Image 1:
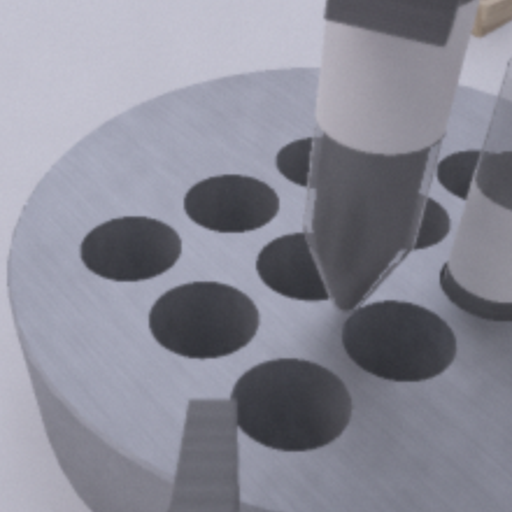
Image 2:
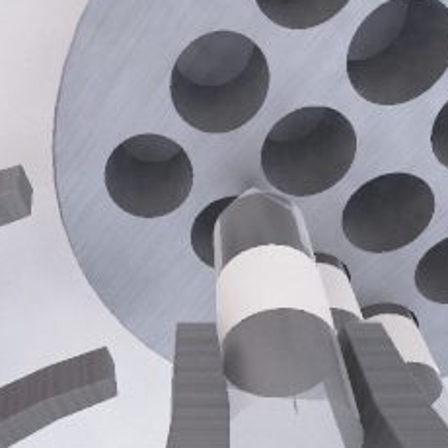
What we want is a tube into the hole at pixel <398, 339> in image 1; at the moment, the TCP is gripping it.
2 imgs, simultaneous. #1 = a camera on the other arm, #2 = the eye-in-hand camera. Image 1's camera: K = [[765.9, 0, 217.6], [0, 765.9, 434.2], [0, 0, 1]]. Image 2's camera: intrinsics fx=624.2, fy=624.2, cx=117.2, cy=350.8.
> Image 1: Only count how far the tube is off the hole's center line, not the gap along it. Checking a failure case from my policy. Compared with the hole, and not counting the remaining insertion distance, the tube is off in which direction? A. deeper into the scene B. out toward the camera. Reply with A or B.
A
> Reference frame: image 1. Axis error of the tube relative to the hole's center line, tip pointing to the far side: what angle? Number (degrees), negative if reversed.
1
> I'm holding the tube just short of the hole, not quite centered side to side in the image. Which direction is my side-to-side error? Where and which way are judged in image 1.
Leftward.
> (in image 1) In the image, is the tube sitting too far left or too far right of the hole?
Left
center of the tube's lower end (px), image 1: (345,305)
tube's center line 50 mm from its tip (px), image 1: (380,115)
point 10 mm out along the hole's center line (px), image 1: (406,308)
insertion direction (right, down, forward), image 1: [0.00, 0.61, 0.79]
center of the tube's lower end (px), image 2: (252,197)
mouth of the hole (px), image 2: (232,235)
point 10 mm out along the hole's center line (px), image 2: (234,250)
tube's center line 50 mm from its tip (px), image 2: (267,290)
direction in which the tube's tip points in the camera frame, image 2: [0.09, -0.64, 0.76]
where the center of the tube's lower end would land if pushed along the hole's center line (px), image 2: (252,193)
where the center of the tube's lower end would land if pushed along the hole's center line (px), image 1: (344,313)
